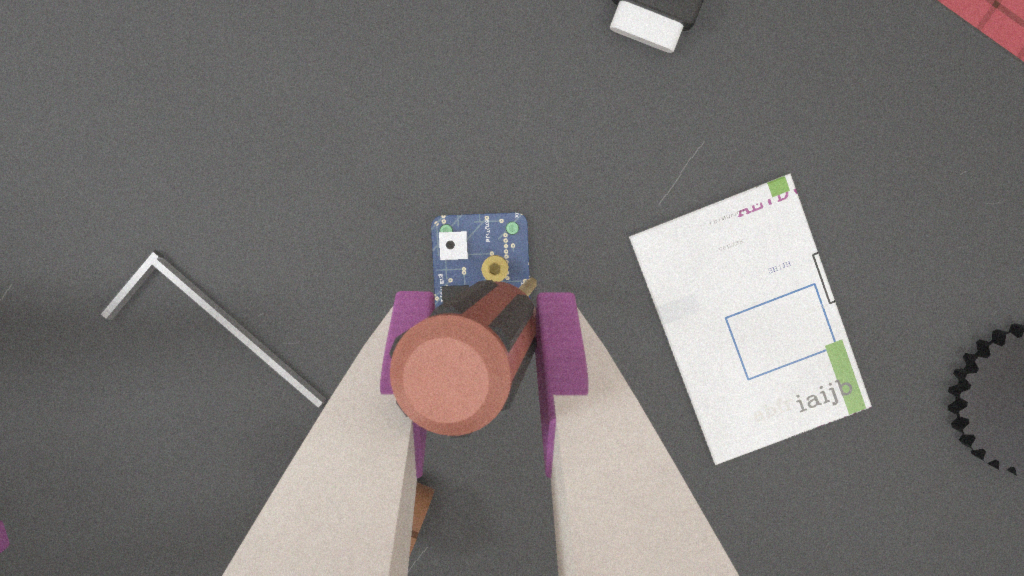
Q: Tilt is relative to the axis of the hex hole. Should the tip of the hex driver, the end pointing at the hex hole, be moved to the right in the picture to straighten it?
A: No
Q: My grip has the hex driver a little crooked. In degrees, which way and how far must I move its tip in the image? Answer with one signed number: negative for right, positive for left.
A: 6°
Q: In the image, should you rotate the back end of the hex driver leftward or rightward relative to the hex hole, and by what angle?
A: Rightward, 6°
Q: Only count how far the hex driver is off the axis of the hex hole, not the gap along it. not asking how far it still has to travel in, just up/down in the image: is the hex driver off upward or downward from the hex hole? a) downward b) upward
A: a
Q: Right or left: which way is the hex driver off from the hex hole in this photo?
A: It's off to the right.
